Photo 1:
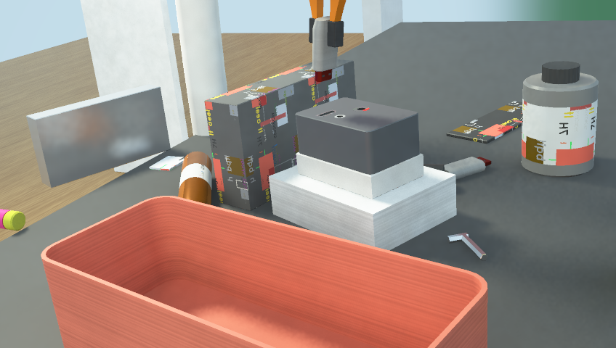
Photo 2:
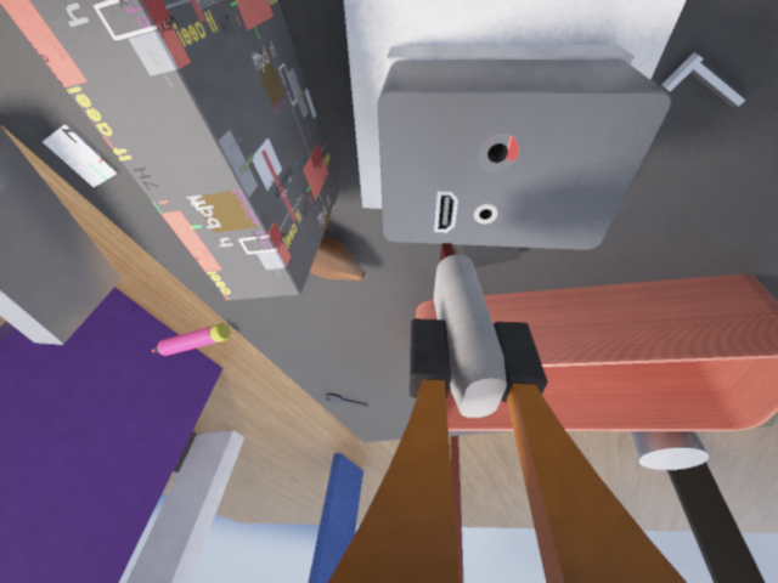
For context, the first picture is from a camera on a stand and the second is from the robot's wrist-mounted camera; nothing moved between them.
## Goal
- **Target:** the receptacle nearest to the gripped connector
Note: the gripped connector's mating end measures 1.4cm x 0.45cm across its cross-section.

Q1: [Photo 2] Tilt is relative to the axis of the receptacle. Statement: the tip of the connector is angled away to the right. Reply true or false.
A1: false

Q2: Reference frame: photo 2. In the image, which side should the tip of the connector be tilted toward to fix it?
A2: Right

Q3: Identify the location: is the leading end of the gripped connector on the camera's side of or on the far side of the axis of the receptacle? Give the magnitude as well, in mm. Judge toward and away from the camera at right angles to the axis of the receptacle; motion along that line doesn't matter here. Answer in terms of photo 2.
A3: 0.0 mm
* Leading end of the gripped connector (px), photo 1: (324, 79)
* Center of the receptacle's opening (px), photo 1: (327, 113)
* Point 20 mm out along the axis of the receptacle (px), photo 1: (325, 87)
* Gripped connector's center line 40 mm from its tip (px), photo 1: (325, 25)
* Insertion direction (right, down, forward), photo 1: [0.09, 0.93, 0.36]
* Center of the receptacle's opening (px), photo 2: (446, 212)
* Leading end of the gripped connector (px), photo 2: (447, 260)
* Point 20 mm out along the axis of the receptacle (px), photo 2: (446, 249)
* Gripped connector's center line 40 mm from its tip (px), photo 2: (476, 378)
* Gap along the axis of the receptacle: 25.5 mm
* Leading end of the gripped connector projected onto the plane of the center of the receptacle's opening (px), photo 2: (446, 212)
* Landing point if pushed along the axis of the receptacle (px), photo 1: (327, 113)
